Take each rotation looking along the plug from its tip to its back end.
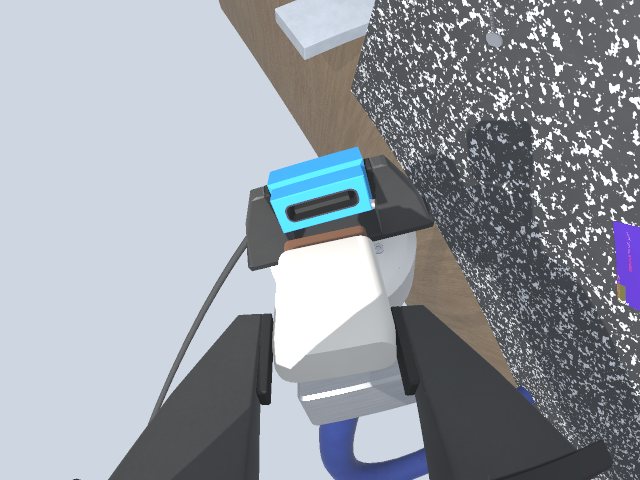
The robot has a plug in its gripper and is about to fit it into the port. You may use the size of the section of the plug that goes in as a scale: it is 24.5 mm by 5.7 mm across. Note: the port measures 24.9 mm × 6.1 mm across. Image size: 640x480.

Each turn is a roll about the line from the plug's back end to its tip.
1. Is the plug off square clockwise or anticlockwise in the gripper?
Clockwise
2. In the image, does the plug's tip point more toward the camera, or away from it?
Away
